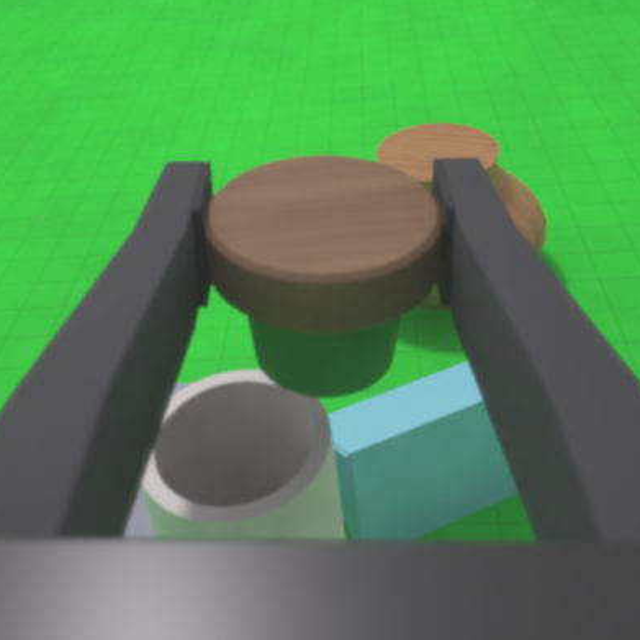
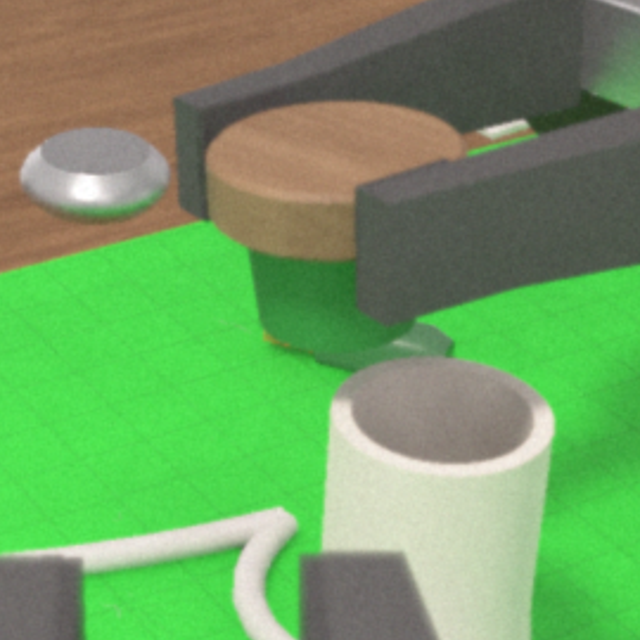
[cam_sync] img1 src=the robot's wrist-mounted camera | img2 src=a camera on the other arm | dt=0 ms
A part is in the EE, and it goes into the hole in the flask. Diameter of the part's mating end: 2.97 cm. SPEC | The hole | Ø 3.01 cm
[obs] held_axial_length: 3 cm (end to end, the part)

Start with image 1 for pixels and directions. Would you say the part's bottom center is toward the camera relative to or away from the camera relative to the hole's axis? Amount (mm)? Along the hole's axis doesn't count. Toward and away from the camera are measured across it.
Away, 6 mm
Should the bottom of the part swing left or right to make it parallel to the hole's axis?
Right
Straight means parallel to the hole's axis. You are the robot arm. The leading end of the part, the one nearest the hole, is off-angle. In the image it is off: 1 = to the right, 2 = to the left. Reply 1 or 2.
2
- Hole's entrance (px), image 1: [234, 438]
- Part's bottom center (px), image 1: [324, 348]
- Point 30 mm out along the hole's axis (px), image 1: [209, 307]
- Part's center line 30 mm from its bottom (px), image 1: [322, 209]
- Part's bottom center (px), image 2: [337, 316]
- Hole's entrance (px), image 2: [442, 413]
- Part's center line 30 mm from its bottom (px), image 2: [336, 148]
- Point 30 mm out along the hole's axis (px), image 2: [458, 253]
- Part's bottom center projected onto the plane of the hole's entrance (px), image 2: [333, 378]
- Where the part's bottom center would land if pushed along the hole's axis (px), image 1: [330, 398]
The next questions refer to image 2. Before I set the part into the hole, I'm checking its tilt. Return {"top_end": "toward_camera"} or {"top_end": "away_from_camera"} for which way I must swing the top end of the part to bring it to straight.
{"top_end": "toward_camera"}
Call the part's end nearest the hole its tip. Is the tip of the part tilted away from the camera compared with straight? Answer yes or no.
no
